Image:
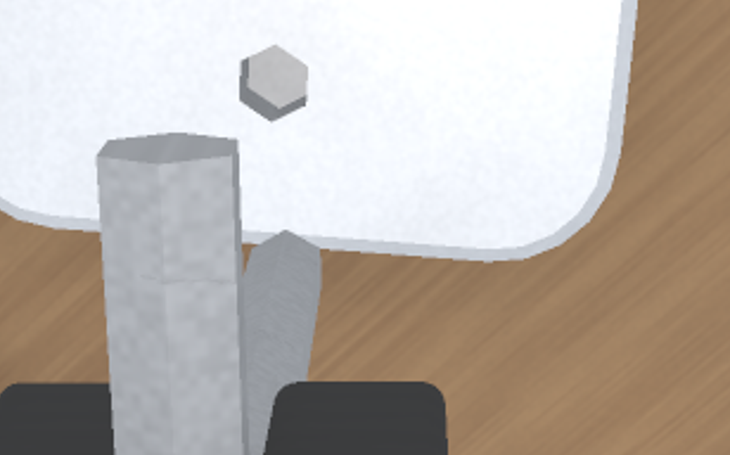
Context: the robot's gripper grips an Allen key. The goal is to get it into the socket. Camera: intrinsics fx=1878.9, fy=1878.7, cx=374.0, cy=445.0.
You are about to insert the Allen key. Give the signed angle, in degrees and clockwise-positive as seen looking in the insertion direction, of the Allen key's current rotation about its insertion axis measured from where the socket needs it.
-4°
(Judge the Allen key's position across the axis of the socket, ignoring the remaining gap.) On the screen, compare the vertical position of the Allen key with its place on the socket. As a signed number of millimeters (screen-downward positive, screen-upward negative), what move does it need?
-10.3 mm
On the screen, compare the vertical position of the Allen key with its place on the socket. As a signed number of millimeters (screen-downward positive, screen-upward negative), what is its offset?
+10.3 mm
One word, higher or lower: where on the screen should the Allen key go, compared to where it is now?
higher
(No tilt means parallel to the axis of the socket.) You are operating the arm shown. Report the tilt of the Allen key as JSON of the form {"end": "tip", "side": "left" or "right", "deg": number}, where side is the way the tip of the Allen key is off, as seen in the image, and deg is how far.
{"end": "tip", "side": "left", "deg": 2}
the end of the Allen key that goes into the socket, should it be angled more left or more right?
right
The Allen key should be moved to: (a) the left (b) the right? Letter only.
a
